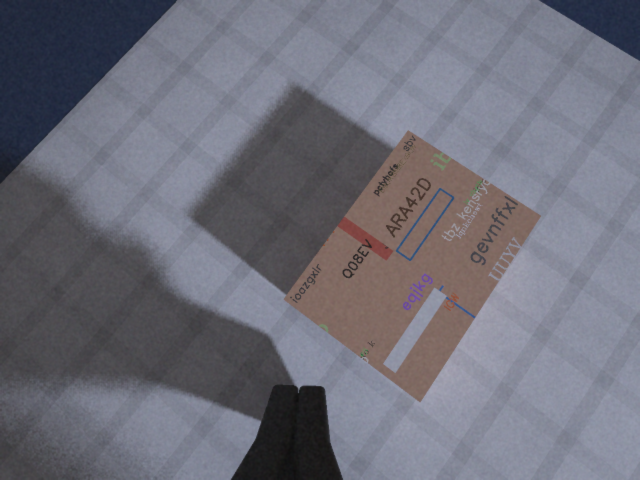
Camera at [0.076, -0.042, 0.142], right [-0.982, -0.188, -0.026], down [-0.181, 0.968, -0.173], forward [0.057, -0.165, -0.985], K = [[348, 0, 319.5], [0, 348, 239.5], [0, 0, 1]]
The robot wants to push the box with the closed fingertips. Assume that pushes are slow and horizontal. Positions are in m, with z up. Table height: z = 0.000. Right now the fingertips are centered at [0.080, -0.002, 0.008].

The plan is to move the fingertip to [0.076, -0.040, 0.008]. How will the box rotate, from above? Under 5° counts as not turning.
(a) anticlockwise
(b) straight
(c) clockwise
c
